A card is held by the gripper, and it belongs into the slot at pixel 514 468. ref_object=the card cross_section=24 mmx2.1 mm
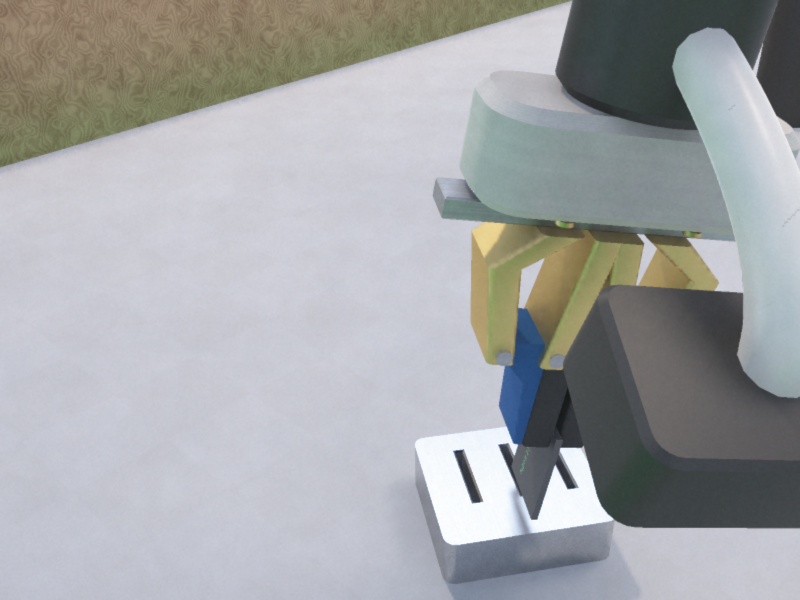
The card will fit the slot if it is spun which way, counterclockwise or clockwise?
counterclockwise

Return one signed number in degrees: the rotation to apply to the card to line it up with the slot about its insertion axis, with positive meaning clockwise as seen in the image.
-2.6

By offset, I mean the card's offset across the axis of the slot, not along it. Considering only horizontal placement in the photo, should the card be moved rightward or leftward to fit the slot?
It should be moved leftward.

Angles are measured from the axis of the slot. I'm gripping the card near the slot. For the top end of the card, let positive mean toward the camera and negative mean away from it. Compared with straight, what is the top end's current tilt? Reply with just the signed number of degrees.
-2.6

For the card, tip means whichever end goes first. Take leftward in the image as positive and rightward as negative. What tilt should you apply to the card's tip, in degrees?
-9.1°

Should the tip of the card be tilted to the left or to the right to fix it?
The tip should be tilted to the right.

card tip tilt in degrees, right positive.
-9.1

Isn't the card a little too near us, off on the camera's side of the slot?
Yes
